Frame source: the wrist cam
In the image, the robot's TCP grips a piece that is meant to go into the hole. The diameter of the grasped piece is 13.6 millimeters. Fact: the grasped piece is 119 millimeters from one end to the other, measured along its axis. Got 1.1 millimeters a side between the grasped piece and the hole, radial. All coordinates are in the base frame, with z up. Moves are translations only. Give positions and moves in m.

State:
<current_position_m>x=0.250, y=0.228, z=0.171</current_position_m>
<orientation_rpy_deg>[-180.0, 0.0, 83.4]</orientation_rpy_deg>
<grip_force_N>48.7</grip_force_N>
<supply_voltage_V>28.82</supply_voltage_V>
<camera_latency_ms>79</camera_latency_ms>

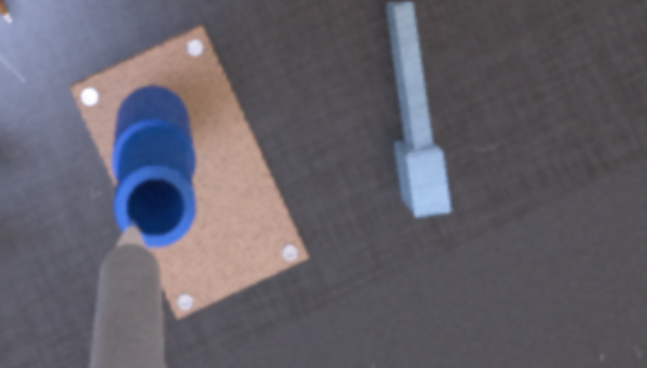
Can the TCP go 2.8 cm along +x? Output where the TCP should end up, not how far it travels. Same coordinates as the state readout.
x=0.278, y=0.228, z=0.171
